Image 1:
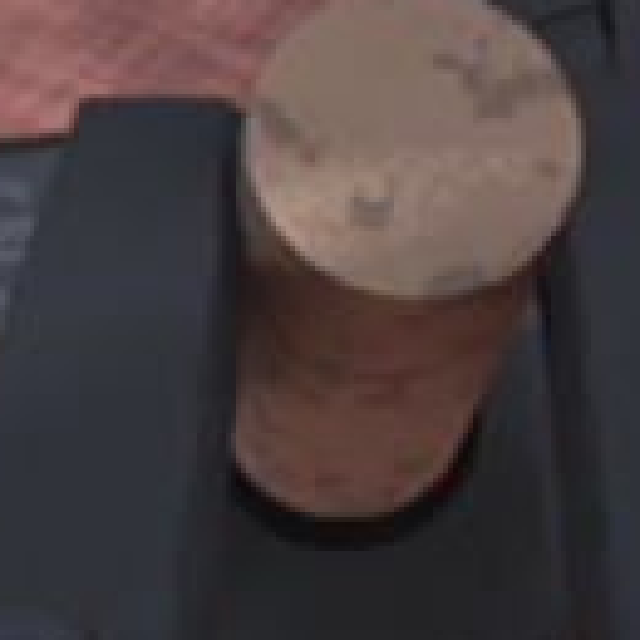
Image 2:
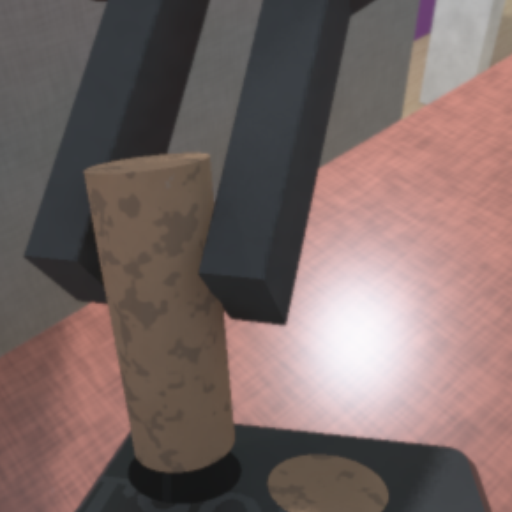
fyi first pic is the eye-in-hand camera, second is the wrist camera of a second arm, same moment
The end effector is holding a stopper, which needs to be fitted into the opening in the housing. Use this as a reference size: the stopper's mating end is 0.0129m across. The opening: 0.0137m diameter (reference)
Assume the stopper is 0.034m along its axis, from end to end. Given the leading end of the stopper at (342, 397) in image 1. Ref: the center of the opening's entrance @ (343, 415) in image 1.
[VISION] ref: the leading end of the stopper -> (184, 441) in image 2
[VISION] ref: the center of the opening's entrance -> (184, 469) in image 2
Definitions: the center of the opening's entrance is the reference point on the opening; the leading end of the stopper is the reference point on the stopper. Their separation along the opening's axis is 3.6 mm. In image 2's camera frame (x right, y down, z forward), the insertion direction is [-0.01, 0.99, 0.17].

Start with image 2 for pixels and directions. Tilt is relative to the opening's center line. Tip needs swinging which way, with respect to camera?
Toward the camera.

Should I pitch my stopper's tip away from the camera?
No.

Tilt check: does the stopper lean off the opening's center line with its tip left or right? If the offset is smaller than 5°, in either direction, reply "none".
right

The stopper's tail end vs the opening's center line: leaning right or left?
left

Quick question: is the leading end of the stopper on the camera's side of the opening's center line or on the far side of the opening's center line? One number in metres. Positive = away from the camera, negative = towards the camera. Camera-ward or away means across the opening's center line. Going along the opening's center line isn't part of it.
0.0000
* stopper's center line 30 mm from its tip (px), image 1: (405, 172)
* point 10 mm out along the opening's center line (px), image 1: (340, 365)
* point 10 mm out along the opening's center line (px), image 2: (184, 391)
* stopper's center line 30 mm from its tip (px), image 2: (151, 196)
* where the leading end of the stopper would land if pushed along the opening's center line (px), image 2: (184, 469)
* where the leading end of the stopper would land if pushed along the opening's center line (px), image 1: (343, 415)

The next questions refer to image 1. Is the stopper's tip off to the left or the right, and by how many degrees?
The left, 5.6°

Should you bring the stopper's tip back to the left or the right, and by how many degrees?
The right, 5.6°
